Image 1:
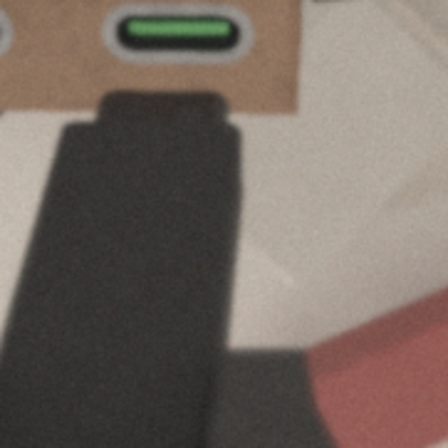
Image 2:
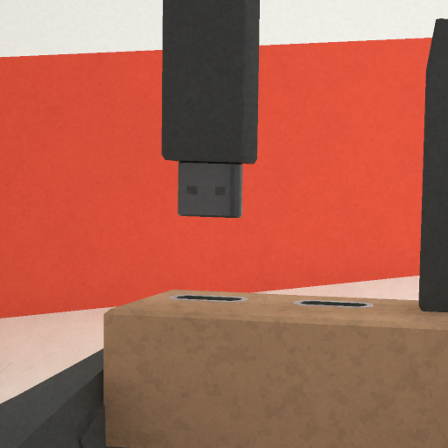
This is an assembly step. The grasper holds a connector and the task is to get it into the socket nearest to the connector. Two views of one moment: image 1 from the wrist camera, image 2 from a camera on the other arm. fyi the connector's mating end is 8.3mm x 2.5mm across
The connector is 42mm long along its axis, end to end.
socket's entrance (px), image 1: (178, 33)
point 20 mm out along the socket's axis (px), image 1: (149, 182)
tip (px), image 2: (209, 216)
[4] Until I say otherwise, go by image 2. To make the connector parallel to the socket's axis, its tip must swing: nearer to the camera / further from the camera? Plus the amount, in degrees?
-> 0°
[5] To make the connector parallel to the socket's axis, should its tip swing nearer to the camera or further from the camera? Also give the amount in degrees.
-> 0°
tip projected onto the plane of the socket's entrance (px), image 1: (178, 33)
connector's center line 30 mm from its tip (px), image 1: (108, 398)
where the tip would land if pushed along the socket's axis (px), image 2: (208, 298)
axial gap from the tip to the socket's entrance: 10.5 mm
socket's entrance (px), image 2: (208, 298)
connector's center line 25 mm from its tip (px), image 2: (212, 18)
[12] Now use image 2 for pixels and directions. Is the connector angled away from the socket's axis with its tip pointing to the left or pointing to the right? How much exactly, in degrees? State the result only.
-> 0°
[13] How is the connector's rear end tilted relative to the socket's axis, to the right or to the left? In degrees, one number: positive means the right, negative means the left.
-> 0
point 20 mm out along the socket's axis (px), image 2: (210, 142)
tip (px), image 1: (164, 106)
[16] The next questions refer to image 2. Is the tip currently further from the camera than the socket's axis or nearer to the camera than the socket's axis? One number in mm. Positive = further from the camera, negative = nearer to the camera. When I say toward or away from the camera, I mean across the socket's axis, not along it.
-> 0.0
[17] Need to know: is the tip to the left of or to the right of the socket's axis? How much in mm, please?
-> 0.0 mm
